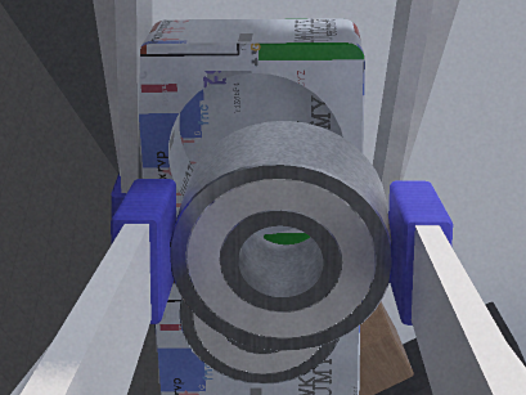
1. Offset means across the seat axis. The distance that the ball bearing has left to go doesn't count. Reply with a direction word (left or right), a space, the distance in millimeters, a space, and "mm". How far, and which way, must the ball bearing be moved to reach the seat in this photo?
left 7.0 mm
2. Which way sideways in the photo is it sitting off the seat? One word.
right
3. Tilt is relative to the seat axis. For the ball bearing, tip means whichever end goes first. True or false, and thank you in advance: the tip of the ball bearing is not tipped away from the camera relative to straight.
True
